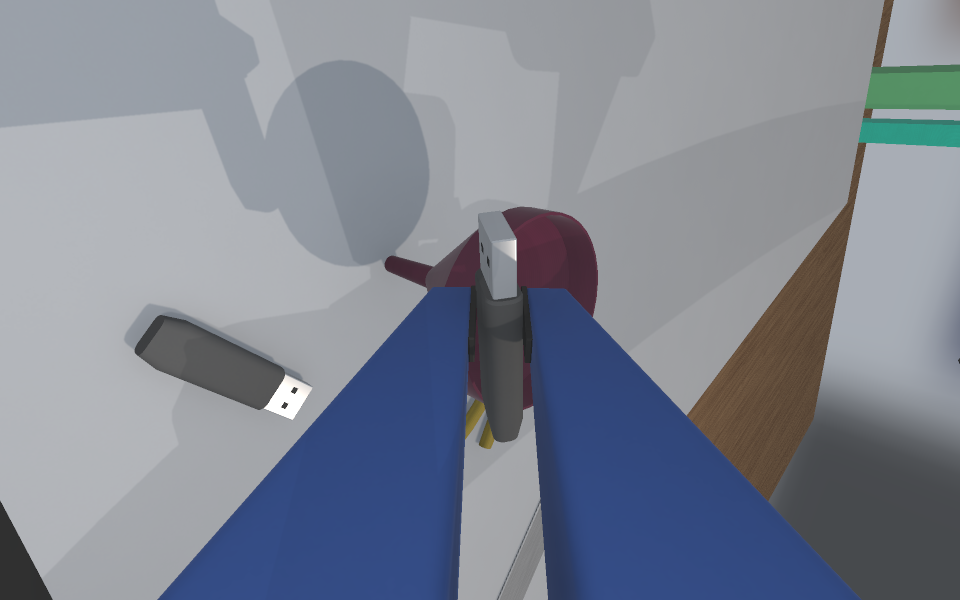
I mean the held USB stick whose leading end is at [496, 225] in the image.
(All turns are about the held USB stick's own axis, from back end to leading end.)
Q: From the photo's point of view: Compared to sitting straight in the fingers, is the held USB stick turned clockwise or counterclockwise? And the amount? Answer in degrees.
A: 12° counterclockwise
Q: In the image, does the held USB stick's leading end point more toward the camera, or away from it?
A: toward
